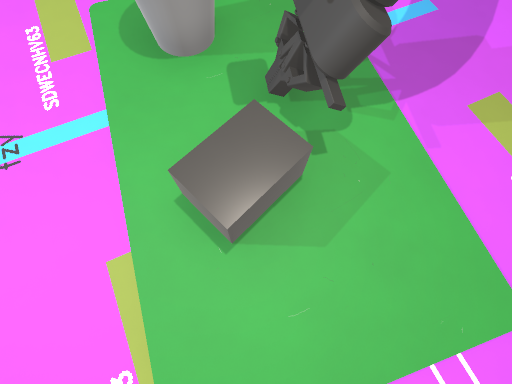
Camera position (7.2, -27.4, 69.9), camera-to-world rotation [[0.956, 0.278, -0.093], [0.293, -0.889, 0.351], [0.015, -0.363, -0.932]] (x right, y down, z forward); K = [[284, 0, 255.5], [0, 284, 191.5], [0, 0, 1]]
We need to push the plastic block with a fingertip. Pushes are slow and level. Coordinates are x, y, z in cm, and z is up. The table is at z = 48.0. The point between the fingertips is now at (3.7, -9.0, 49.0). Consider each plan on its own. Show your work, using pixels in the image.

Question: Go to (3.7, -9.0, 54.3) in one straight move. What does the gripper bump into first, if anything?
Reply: Path of the gripper's tip: (274, 86) to (279, 36)
Height above the table: 1.0 cm to 6.3 cm
Nothing is in the way.
Answer: Nothing

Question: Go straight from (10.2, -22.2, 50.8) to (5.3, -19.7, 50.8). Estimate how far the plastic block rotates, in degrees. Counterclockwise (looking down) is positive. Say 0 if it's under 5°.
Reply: Center of mass: (242, 172)
Path: (316, 237) to (258, 185)
Looking along the push, its line passes 0.1 cm left of the center of mass.
That leaves almost no lever to turn it.
Answer: 0

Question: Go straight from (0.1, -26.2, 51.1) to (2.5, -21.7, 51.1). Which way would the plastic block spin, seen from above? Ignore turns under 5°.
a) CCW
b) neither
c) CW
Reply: Center of mass: (242, 172)
Path: (153, 249) to (211, 197)
Looking along the push, its line passes 0.1 cm right of the center of mass.
That leaves almost no lever to turn it.
Answer: b

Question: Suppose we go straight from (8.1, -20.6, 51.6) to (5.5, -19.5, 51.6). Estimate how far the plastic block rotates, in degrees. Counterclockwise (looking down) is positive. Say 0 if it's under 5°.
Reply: Center of mass: (242, 172)
Path: (294, 203) to (261, 179)
The line of the push goes through the center of mass.
That leaves almost no lever to turn it.
Answer: 0
